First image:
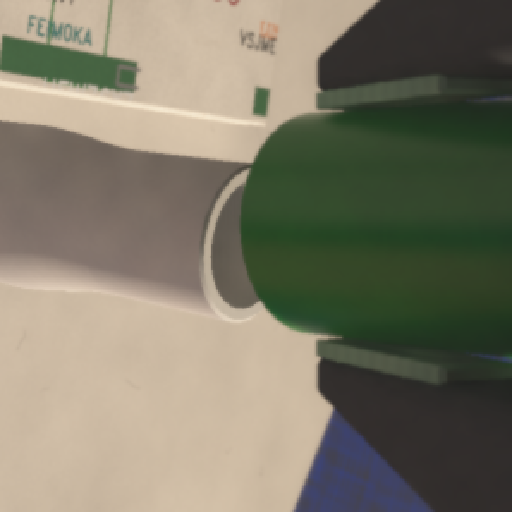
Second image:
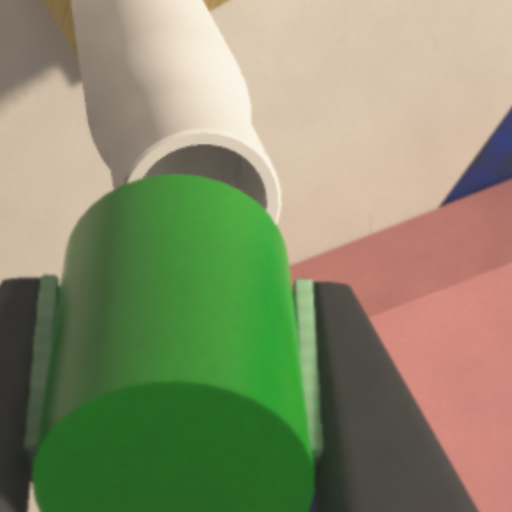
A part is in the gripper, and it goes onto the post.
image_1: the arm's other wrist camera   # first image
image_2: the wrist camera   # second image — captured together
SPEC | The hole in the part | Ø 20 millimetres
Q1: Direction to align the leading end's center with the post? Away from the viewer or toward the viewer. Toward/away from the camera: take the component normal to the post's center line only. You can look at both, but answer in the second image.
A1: toward
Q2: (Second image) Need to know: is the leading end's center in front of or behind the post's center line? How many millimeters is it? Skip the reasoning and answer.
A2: 1.6 mm behind
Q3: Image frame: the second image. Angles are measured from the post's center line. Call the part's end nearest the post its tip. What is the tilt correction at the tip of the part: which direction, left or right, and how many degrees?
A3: Left, 9°
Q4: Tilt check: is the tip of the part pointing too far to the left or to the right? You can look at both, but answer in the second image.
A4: right
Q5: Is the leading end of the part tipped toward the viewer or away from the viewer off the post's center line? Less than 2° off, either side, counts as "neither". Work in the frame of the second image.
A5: toward
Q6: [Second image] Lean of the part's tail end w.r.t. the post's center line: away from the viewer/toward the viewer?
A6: away
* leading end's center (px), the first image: (314, 223)
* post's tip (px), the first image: (250, 244)
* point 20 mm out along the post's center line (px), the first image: (421, 273)
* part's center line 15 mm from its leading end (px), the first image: (443, 226)
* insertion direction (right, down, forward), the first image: [-0.68, -0.12, 0.73]
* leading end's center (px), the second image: (176, 269)
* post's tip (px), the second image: (200, 207)
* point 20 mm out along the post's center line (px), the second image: (228, 291)
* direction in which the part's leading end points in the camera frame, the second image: [0.01, -0.59, 0.81]
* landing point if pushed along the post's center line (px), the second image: (166, 231)
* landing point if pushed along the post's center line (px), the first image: (239, 211)
